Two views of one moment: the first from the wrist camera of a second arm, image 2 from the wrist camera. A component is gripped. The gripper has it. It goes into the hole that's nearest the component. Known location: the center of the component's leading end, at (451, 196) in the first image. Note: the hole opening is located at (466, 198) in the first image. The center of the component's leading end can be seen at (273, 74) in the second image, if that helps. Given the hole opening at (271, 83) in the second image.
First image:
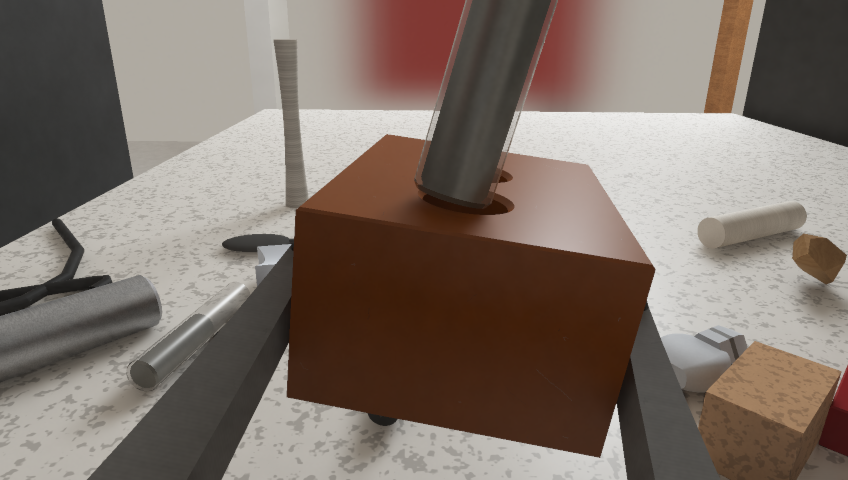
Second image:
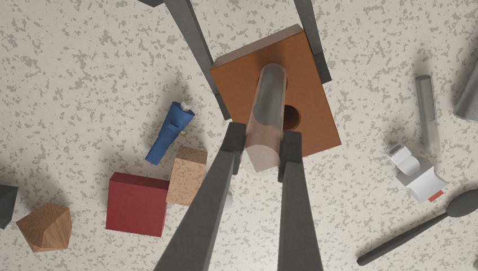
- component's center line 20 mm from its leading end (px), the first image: (487, 77)
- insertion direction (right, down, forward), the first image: [-0.13, 0.93, 0.35]
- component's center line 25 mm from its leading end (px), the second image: (270, 96)
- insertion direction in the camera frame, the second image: [0.06, -0.42, 0.91]
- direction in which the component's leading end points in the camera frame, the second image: [0.15, -0.56, 0.82]
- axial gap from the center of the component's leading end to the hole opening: 1.2 mm
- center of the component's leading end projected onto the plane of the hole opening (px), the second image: (273, 74)
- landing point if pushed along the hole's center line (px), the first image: (450, 203)

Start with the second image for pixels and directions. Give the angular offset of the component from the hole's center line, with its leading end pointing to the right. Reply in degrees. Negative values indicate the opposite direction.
5

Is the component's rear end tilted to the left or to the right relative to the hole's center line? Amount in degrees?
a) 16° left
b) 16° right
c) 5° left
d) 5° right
c

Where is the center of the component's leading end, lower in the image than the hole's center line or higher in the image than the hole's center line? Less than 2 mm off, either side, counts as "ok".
higher

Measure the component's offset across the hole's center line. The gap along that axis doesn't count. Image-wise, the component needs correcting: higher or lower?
Lower

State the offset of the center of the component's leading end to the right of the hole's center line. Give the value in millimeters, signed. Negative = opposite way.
0.6

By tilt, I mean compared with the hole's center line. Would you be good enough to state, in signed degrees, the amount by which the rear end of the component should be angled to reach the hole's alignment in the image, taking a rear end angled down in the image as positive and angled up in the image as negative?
-9°

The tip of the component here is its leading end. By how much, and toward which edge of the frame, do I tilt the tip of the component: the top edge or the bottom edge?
9° toward the bottom edge
